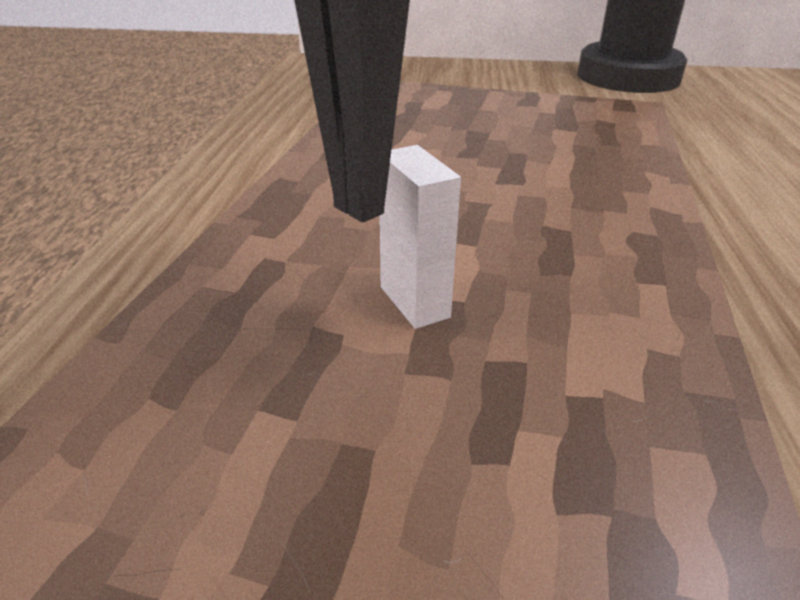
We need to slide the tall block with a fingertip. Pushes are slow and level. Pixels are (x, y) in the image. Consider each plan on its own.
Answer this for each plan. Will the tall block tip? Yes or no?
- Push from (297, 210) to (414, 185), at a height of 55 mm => Yes
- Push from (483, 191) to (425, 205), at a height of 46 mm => Yes
